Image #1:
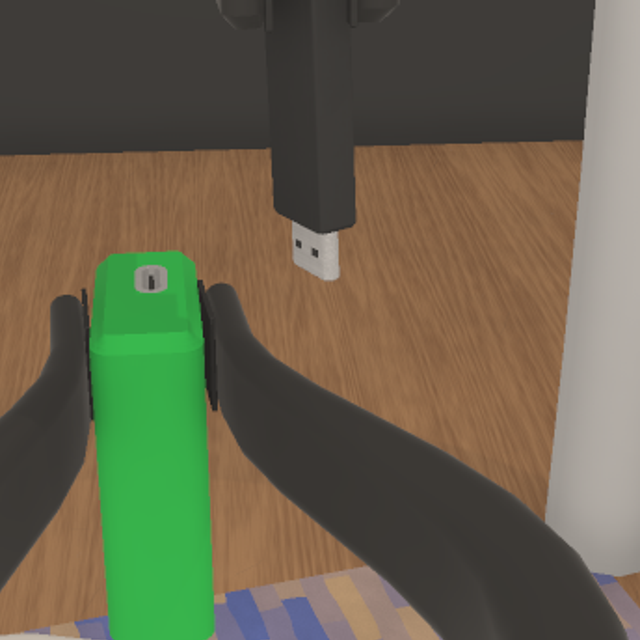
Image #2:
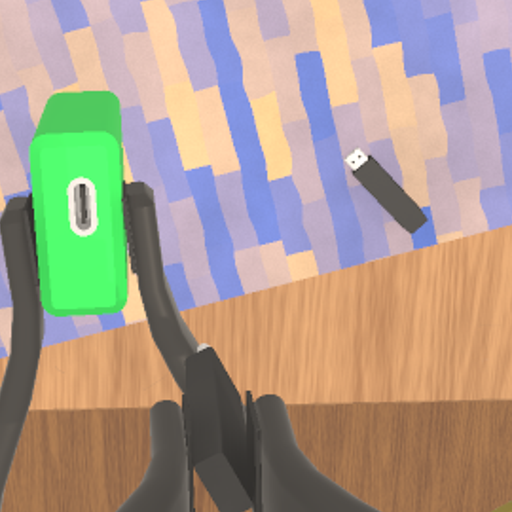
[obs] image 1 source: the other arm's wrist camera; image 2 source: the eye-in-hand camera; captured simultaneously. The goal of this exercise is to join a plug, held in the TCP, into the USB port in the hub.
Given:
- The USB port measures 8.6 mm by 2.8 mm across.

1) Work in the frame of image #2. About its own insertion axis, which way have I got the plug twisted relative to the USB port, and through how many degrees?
Counterclockwise, through 26 degrees.
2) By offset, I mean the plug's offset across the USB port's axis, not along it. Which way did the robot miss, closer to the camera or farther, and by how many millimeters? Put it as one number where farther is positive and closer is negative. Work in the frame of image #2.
+26.6 mm
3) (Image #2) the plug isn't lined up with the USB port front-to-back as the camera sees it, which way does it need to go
forward, toward the camera
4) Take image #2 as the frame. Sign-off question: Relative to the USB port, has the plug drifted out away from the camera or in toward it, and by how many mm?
Out away from the camera, 26.6 mm
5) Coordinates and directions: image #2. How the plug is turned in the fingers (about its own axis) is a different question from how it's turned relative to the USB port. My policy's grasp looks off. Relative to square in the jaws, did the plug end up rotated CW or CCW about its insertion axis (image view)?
CCW
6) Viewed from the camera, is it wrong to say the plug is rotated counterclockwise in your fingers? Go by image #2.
No
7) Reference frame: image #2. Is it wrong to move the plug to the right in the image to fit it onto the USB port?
Yes
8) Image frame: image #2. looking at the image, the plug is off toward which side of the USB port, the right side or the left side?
the right side
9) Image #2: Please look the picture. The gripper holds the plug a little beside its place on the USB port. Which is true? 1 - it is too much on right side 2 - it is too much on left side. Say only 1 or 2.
1
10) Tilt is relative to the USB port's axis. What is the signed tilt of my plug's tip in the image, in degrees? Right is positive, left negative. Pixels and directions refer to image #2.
2°
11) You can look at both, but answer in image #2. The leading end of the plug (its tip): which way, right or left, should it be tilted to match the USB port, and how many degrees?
Left, 2°
